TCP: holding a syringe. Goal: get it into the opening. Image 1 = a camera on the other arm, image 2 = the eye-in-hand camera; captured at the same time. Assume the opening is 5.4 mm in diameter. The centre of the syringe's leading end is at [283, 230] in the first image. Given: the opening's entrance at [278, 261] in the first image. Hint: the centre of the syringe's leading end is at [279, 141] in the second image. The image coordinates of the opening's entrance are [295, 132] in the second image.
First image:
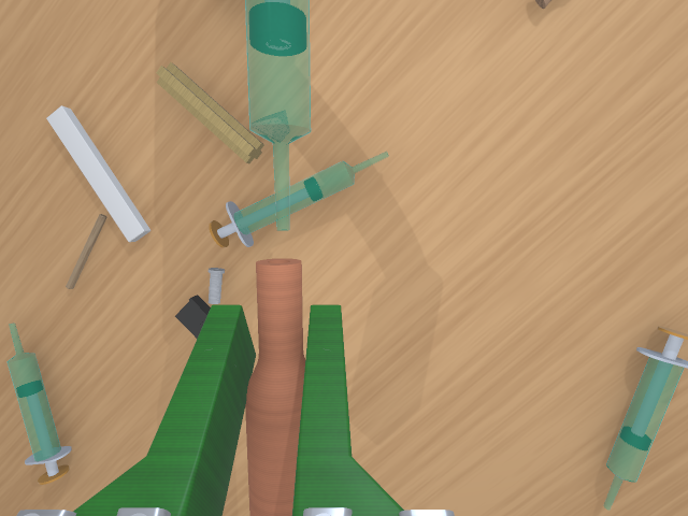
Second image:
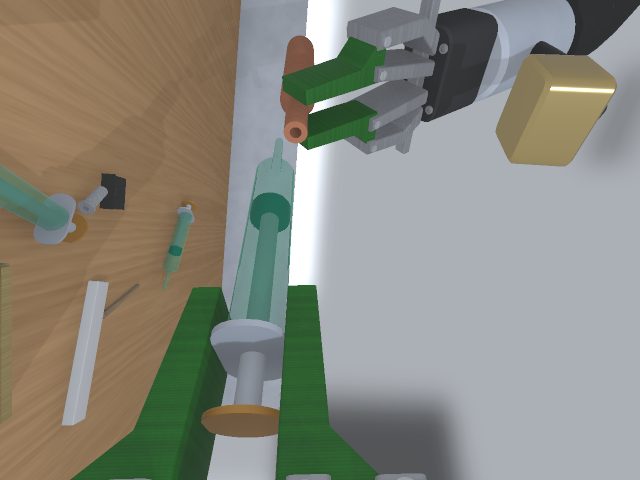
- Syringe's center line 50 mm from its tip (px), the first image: [278, 20]
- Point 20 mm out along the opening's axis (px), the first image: [276, 177]
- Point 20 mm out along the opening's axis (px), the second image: [294, 157]
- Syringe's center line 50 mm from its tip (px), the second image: [270, 217]
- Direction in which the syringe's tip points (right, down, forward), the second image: [-0.02, -0.73, 0.69]
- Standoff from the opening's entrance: 7.2 mm
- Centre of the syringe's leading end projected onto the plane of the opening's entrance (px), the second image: [280, 132]
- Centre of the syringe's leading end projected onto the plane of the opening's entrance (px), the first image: [283, 257]
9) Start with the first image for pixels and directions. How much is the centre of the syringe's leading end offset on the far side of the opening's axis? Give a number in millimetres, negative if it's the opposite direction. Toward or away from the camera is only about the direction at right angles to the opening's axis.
+6.9
